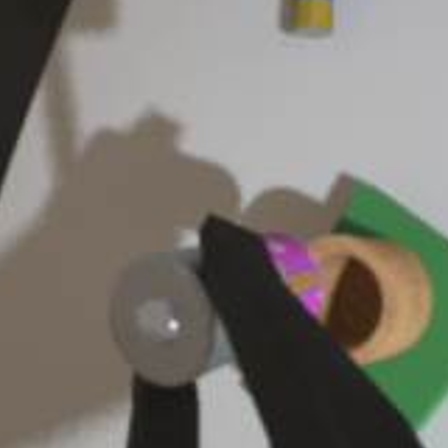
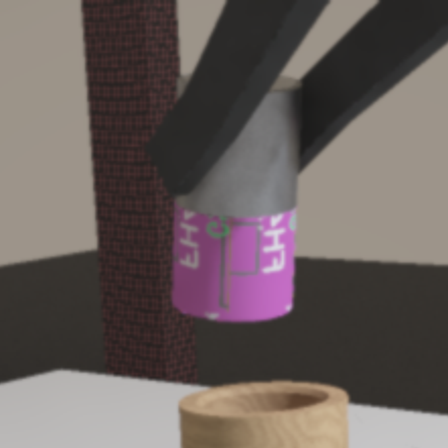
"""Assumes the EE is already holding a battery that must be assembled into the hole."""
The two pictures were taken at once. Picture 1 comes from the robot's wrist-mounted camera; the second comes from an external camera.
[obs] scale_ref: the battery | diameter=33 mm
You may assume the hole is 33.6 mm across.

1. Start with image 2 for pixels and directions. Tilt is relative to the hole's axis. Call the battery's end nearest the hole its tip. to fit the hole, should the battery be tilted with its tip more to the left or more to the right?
right
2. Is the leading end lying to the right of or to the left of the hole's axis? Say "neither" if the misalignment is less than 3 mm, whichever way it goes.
Left
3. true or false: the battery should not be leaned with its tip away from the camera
true
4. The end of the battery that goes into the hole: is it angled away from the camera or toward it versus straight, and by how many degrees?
Away from the camera, 8.2°
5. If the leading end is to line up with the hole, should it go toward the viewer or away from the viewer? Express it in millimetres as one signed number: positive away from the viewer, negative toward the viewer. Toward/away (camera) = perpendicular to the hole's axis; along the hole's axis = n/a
-8
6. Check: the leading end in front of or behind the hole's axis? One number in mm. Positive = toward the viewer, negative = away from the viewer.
-8
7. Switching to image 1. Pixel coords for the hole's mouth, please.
(335, 302)
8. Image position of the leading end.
(275, 283)
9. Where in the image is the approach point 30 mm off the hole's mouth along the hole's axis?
(289, 306)
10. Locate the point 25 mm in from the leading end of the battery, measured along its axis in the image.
(235, 296)
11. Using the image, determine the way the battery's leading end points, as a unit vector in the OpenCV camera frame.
[0.57, -0.11, 0.81]
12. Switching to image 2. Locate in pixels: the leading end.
(232, 304)
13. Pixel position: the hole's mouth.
(262, 398)
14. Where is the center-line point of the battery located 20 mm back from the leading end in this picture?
(234, 233)
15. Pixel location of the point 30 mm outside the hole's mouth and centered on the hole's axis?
(257, 289)
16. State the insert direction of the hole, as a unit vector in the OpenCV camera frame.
[0.04, 0.97, 0.25]
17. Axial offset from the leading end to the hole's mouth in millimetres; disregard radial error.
25 mm
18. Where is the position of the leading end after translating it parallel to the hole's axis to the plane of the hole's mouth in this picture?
(236, 394)
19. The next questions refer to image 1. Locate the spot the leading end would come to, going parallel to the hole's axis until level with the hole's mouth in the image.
(315, 282)
